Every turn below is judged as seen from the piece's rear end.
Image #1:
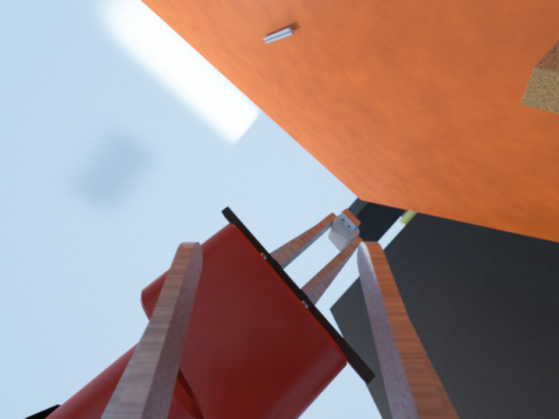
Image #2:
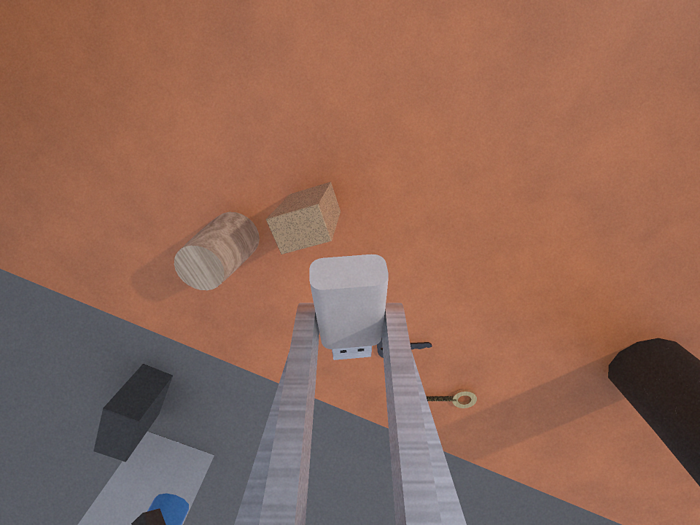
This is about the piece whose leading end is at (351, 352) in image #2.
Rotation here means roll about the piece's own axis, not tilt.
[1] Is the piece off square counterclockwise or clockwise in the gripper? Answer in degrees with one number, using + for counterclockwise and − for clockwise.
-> +5
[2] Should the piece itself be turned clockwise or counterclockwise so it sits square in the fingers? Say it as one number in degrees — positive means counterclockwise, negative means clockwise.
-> -5
